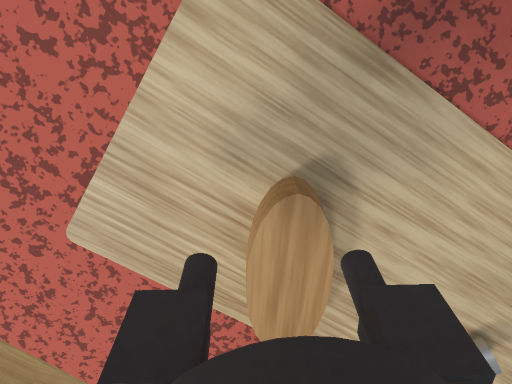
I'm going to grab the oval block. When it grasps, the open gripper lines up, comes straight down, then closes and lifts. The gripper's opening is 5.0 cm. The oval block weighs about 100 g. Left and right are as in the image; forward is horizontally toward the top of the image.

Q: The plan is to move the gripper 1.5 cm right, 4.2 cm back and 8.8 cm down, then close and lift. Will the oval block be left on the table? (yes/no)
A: yes
